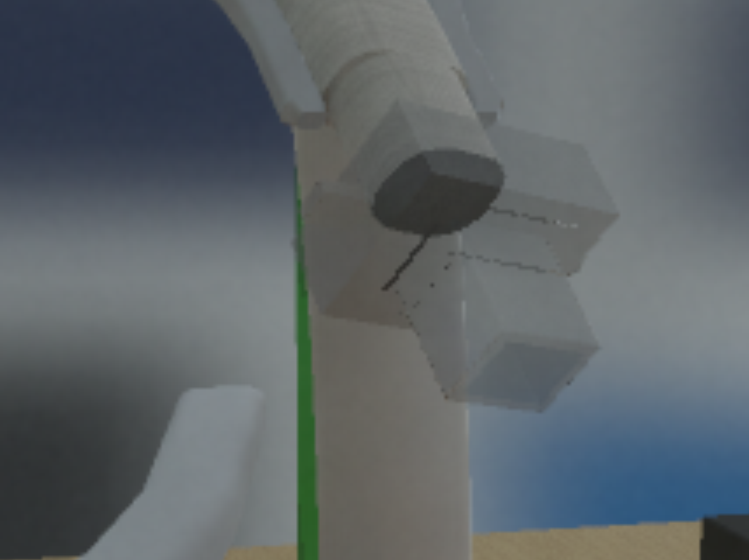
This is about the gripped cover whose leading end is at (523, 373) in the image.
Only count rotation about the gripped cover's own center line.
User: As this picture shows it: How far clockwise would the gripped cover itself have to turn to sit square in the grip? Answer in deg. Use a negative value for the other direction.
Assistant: -15.2

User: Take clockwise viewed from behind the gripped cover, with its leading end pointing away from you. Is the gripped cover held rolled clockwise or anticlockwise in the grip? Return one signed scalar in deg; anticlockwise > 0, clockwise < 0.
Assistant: 15.2

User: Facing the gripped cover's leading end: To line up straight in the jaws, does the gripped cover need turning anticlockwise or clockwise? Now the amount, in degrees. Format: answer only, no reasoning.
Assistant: 15.2 degrees anticlockwise
